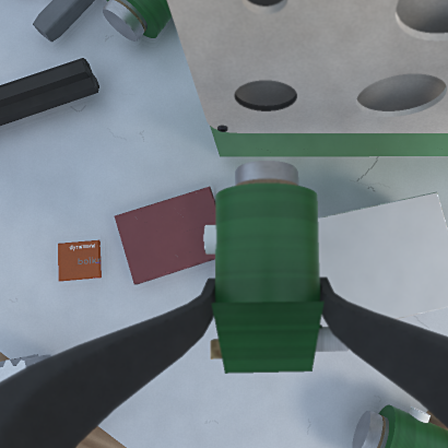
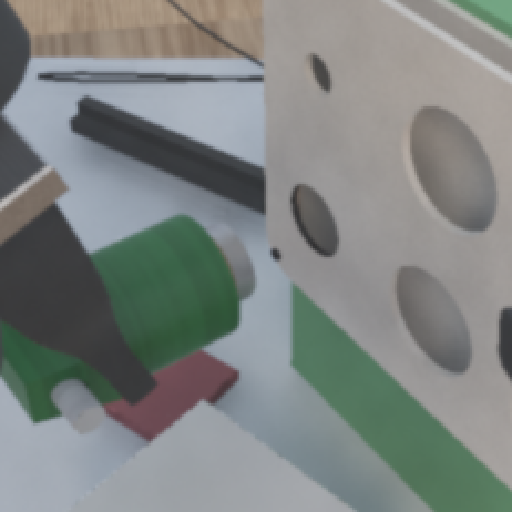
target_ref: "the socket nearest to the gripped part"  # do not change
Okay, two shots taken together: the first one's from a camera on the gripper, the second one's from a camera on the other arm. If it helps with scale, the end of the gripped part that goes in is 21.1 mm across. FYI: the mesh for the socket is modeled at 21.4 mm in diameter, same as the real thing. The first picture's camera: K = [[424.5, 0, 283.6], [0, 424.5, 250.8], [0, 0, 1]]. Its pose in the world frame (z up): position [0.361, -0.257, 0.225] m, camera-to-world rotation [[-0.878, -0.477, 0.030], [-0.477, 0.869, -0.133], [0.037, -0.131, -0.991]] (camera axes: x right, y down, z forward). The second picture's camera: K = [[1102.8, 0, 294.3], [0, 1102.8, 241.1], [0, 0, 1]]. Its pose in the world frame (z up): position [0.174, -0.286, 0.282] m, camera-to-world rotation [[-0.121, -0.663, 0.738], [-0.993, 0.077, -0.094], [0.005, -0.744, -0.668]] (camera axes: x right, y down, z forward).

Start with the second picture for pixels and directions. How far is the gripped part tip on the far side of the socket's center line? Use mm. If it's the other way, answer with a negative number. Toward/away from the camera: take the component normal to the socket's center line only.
0.0
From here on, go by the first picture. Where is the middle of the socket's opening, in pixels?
(265, 96)
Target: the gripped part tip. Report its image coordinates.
(266, 170)
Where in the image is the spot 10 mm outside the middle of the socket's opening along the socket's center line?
(266, 124)
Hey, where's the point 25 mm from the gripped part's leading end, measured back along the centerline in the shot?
(267, 245)
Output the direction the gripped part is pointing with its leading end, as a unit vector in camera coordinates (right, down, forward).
[-0.02, -0.99, 0.13]
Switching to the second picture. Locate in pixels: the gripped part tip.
(233, 259)
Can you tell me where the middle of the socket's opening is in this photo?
(314, 220)
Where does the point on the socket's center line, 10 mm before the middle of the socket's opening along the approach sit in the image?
(284, 235)
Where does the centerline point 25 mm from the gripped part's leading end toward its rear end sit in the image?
(149, 300)
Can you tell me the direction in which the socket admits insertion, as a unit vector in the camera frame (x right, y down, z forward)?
[0.81, -0.39, 0.44]
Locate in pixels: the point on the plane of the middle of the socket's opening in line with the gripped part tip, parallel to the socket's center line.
(314, 220)
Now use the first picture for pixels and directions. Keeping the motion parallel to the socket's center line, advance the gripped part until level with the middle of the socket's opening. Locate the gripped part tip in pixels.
(265, 96)
